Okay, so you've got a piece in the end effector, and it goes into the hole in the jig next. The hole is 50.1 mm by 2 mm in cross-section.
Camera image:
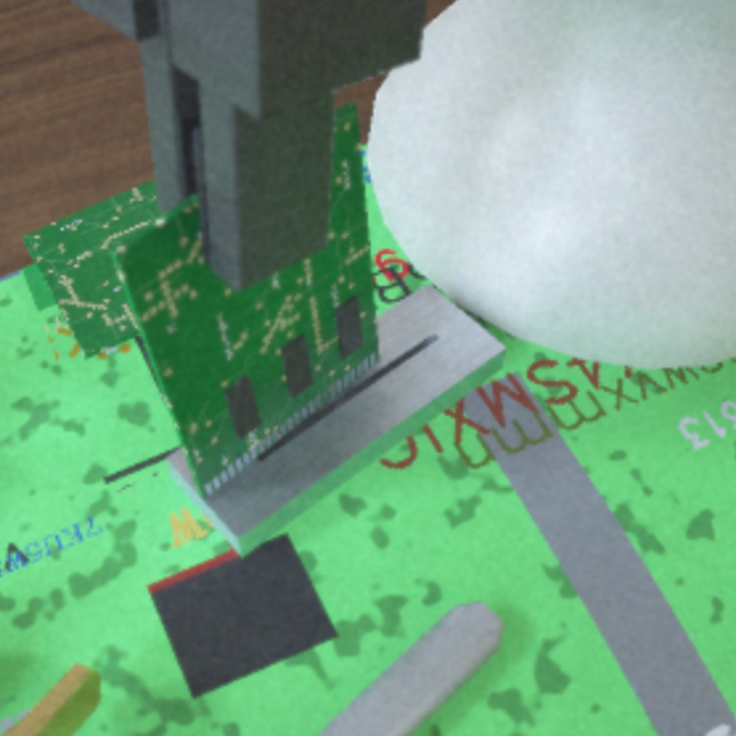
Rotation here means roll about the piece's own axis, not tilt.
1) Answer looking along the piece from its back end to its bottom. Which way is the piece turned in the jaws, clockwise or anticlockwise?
anticlockwise
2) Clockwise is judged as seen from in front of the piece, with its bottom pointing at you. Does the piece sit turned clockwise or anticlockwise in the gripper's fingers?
clockwise
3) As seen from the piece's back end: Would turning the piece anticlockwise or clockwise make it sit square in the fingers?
clockwise
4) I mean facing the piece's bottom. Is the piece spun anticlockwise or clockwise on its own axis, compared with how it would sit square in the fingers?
clockwise
